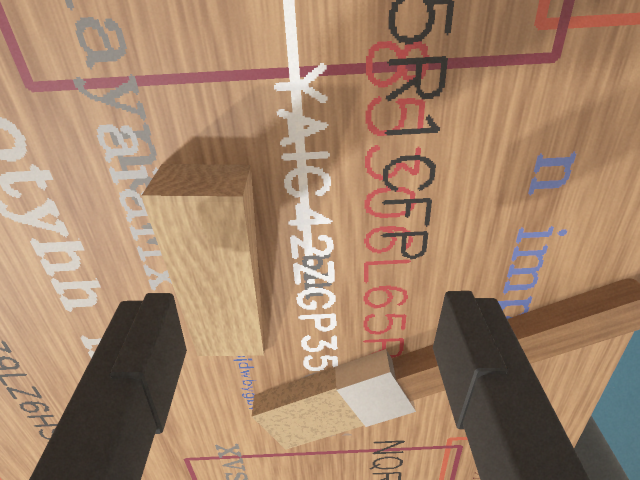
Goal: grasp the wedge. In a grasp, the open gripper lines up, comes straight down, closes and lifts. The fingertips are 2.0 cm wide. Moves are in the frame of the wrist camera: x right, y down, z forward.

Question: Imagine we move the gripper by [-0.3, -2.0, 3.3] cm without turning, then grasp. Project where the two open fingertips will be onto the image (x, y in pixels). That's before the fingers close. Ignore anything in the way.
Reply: [201, 249] and [404, 248]

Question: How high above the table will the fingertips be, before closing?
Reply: 1.0 cm

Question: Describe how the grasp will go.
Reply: A finger hits the wedge on the way in.

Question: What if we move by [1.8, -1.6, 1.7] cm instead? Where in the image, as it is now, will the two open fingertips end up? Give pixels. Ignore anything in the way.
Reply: [255, 263] and [480, 261]

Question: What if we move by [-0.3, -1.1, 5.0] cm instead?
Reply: [214, 271] and [397, 269]

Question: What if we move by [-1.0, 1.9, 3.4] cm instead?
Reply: [183, 357] and [384, 355]

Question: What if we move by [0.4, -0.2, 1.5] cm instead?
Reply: [209, 308] and [438, 307]

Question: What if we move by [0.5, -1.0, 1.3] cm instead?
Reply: [211, 282] and [444, 280]

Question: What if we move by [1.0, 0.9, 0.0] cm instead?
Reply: [218, 356] and [475, 353]

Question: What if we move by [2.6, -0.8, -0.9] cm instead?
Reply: [268, 297] and [544, 295]

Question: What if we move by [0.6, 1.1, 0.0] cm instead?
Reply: [202, 362] and [459, 359]
